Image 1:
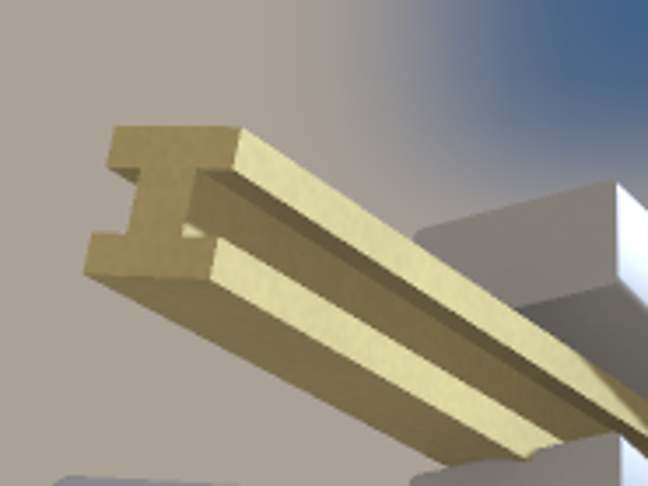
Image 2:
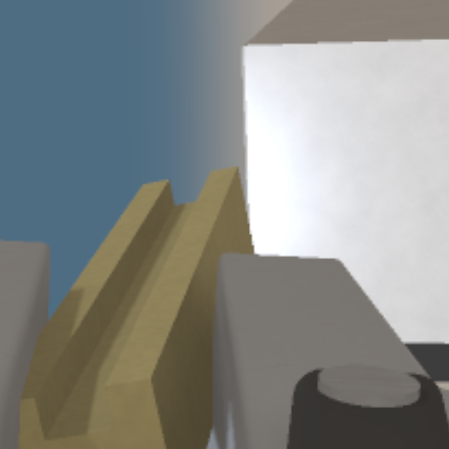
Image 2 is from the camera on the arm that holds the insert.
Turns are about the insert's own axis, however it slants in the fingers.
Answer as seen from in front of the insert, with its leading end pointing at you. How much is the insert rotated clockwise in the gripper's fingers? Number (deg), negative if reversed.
15
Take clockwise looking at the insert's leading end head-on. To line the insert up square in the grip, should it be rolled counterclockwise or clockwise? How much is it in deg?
Counterclockwise, 15°
